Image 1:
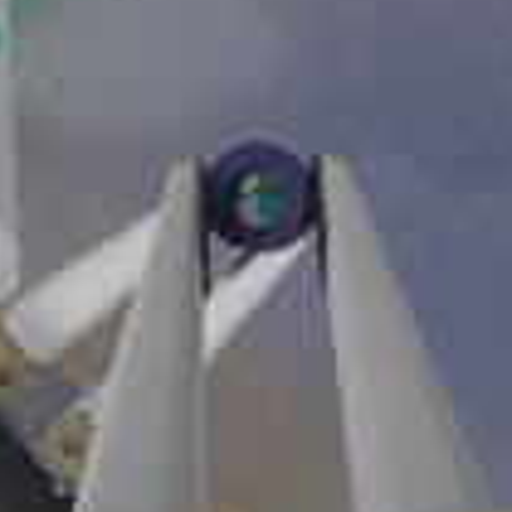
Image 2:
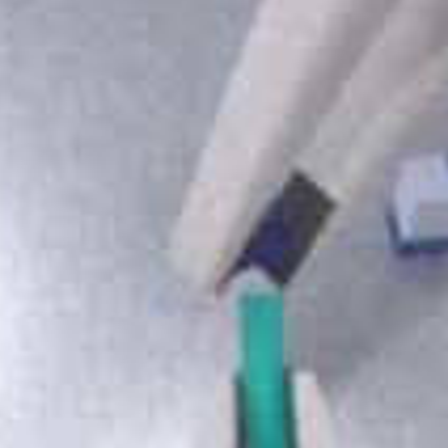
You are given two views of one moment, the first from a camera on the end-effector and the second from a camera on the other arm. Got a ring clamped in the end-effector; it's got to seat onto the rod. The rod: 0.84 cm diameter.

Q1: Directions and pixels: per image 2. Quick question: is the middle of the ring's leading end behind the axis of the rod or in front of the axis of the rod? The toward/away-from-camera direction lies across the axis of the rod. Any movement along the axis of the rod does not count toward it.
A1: in front
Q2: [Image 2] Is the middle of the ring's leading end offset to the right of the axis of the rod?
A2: no
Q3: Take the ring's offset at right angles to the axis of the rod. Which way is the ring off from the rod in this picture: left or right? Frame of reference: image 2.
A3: left
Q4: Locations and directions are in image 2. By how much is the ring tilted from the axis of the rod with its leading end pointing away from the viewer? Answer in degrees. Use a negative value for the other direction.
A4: 6
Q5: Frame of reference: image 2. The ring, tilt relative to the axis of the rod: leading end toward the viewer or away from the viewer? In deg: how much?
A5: away, 6°
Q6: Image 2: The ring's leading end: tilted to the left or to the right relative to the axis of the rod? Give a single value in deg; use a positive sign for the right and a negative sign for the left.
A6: 19
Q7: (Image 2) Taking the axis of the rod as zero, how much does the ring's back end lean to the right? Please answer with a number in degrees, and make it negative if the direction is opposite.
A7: -19
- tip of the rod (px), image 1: [281, 202]
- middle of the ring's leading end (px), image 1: [266, 201]
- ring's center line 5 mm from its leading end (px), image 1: [257, 197]
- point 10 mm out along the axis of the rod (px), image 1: [282, 204]
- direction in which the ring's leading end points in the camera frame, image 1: [0.19, 0.15, 0.97]
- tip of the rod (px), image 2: [260, 293]
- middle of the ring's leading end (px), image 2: [248, 264]
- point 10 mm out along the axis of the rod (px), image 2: [258, 239]
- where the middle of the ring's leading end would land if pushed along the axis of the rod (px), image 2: [250, 294]
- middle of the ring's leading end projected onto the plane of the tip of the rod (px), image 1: [266, 200]
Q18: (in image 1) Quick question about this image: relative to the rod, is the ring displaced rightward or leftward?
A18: It's displaced leftward.
